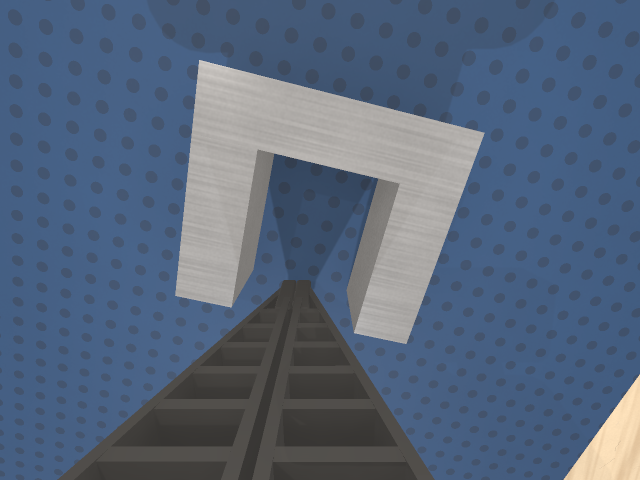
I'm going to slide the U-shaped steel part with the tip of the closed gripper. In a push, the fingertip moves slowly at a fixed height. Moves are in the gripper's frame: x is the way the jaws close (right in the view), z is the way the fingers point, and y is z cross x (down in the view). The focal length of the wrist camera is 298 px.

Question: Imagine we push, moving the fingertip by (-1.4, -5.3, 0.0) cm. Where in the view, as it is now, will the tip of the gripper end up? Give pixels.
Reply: (249, 152)

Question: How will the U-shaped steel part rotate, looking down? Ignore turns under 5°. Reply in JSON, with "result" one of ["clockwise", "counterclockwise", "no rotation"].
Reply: {"result": "clockwise"}

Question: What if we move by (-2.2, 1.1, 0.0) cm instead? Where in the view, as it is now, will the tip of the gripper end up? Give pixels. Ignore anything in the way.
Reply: (242, 322)
